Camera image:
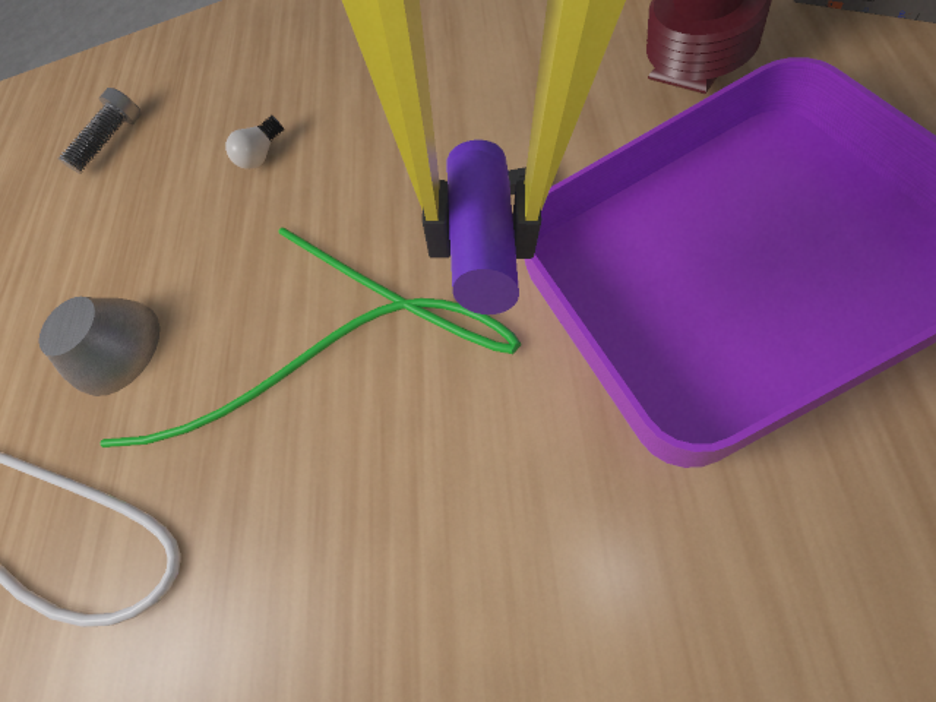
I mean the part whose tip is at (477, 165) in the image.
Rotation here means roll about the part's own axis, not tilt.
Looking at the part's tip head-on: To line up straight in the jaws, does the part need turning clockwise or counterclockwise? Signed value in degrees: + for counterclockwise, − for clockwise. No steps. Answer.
8.5
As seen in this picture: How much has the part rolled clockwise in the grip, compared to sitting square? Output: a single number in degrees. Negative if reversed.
-8.5
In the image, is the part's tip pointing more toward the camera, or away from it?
Away
